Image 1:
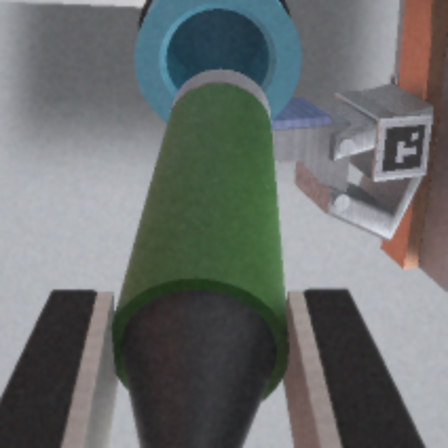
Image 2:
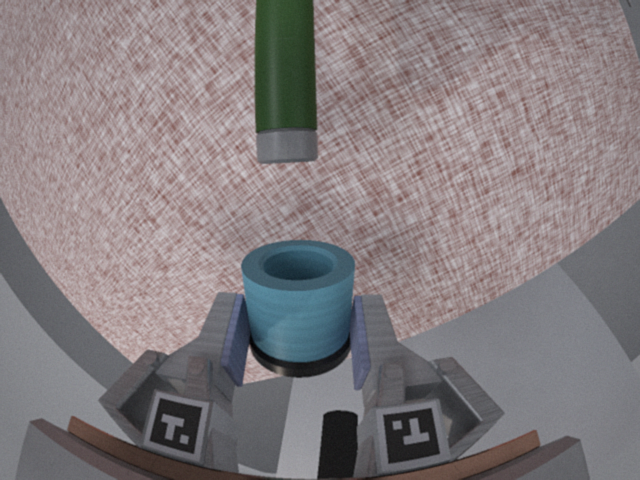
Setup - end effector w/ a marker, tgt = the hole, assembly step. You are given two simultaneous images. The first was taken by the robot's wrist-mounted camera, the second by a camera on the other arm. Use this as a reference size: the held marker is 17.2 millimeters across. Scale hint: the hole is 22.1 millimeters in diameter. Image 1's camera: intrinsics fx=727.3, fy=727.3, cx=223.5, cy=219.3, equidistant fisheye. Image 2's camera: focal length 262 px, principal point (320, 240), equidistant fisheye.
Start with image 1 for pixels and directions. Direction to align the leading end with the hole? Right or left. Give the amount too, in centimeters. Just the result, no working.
0.02 cm right
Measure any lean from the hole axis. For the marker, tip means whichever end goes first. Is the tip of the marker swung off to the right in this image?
Yes.
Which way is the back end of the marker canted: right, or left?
It's canted left.
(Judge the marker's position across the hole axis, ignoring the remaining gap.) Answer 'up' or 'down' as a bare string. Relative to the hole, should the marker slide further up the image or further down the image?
up
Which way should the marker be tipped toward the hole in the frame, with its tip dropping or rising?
dropping
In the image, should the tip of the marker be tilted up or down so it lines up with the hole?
down
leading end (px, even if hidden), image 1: (220, 114)
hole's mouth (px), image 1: (217, 60)
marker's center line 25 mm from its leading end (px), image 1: (215, 174)
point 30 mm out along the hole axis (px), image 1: (221, 100)
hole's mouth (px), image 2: (298, 260)
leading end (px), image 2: (287, 162)
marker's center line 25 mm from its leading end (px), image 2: (285, 77)
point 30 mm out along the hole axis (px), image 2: (296, 162)
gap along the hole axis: 3.00 cm
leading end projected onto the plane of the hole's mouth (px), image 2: (290, 260)
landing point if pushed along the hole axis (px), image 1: (217, 72)
